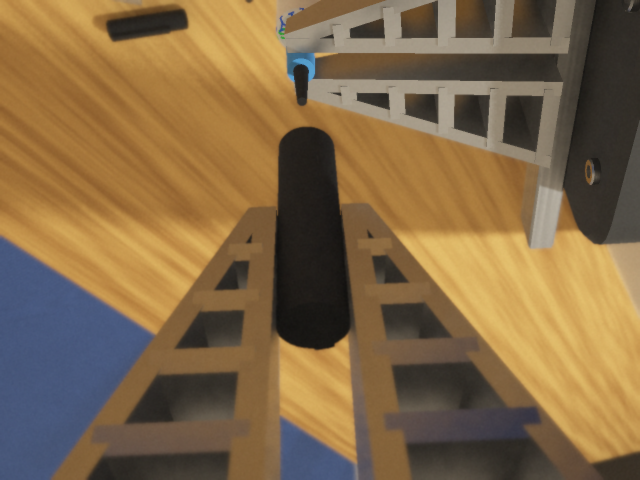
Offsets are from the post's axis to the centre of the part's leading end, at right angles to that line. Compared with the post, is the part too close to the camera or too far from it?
Too close
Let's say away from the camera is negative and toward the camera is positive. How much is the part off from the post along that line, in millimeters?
+1.3 mm
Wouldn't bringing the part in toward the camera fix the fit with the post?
No
